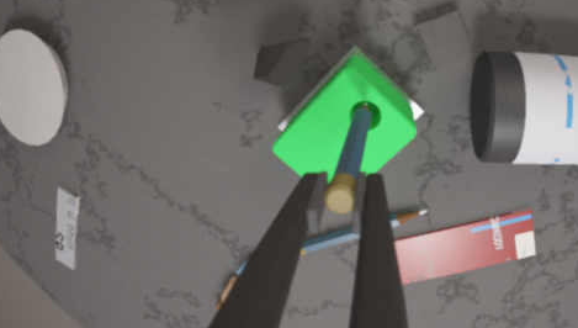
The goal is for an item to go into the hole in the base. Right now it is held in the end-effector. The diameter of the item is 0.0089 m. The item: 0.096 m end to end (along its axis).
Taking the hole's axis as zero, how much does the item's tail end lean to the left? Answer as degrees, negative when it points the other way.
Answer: +1
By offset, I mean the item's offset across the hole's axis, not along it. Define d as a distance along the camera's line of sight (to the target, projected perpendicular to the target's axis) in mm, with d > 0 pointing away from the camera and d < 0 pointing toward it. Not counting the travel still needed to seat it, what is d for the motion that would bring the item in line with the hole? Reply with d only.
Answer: 6.4
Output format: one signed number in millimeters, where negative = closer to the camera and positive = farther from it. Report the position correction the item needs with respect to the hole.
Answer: 6.4
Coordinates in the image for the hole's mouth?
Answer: [365, 116]
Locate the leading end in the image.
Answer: [365, 104]
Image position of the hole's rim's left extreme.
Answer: [349, 112]
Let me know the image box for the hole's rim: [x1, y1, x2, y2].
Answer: [349, 100, 381, 131]
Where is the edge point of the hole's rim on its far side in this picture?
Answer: [362, 130]
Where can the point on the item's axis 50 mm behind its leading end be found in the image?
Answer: [355, 141]
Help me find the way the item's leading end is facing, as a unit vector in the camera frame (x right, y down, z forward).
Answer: [0.05, -0.43, 0.90]
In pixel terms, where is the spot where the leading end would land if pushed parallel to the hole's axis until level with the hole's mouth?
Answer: [365, 103]
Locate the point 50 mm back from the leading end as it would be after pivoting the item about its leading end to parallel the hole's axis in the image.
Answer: [357, 142]
